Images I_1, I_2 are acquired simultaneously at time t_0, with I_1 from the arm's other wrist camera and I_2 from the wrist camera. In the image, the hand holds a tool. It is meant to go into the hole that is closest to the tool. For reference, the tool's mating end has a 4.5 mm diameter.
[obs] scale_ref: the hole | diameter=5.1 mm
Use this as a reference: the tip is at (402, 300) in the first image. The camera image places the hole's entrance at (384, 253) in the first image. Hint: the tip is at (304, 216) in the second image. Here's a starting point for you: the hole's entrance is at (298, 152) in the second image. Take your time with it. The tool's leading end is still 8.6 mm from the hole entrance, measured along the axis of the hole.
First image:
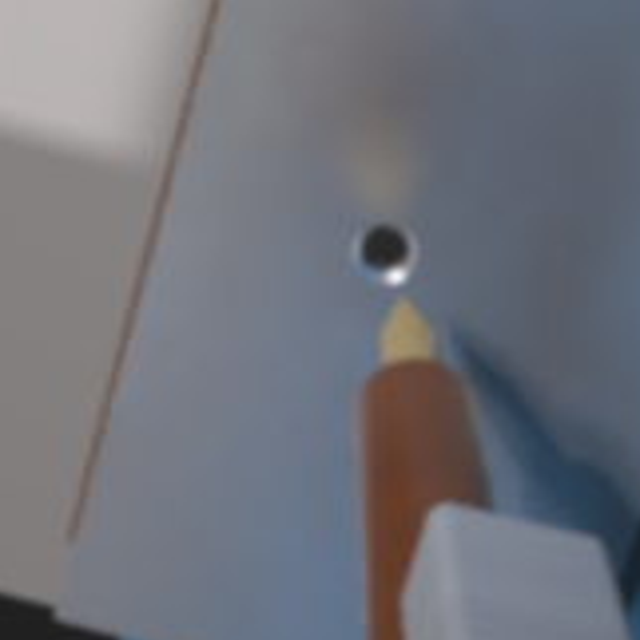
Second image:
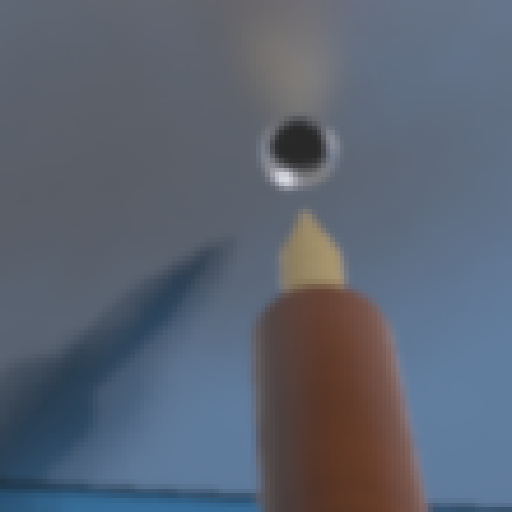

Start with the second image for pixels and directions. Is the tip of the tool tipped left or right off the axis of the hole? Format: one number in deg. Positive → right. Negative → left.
0

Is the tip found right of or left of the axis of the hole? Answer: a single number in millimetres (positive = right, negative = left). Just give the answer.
0

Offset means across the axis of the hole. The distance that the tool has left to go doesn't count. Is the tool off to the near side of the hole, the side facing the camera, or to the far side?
far

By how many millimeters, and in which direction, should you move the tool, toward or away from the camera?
1 mm toward the camera
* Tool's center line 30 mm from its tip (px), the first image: (427, 506)
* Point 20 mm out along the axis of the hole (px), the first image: (395, 362)
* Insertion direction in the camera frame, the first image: [0.07, -0.26, 0.96]
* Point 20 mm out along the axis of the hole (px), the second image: (315, 278)
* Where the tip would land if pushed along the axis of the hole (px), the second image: (298, 166)
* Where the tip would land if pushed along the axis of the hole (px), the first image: (397, 257)
